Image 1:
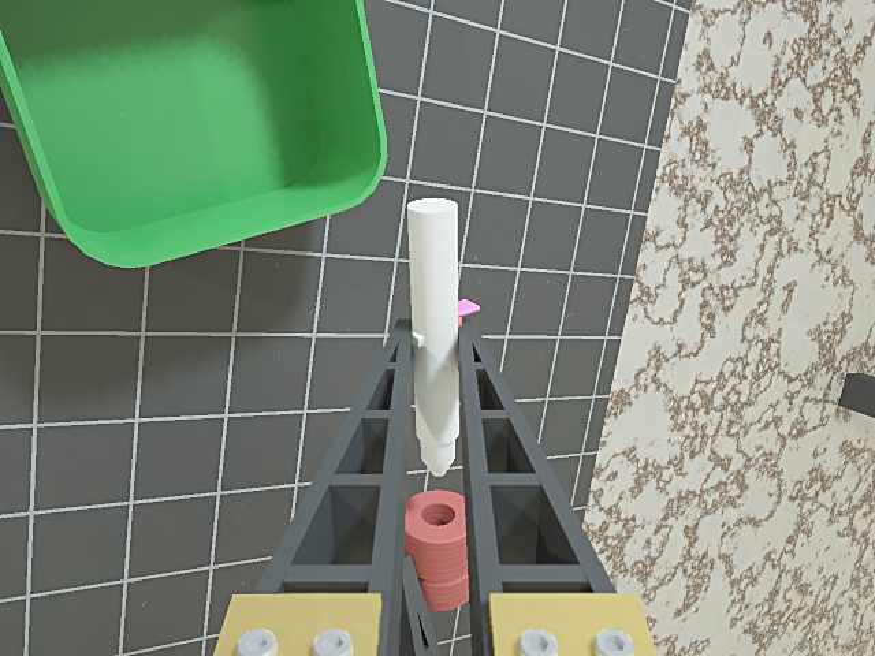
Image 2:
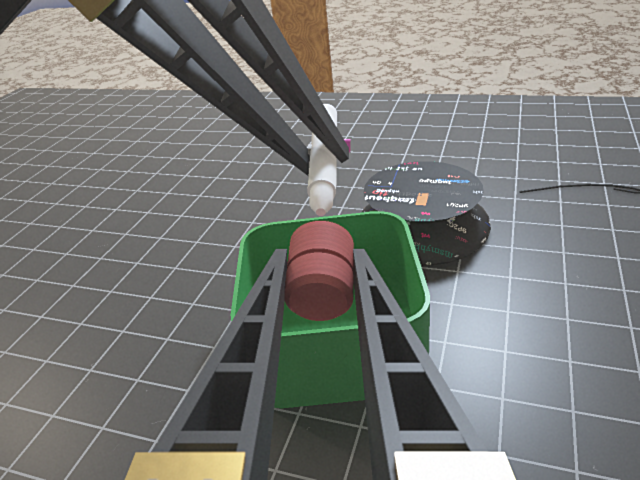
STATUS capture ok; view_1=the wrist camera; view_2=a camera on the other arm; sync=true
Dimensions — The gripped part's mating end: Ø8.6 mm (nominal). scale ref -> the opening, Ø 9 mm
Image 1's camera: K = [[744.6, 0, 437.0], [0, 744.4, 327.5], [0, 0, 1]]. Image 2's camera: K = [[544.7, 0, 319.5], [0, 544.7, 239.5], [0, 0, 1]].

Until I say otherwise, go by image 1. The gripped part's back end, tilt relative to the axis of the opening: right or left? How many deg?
1.2 deg left

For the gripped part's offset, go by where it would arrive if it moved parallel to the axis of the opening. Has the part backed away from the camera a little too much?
No

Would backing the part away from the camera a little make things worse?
No
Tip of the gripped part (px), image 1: (438, 472)
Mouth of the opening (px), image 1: (438, 514)
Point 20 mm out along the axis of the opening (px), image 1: (438, 451)
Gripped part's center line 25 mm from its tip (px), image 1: (436, 387)
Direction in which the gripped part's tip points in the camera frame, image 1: [0.02, 0.90, 0.44]
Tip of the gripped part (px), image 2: (320, 212)
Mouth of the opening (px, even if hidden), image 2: (321, 244)
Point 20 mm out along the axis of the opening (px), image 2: (324, 206)
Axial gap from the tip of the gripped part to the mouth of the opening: 15.0 mm
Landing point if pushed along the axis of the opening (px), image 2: (318, 240)
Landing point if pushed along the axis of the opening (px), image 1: (438, 518)

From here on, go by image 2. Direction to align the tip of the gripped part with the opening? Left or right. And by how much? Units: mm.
1.1 mm right

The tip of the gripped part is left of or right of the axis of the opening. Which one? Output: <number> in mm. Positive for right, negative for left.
-1.1
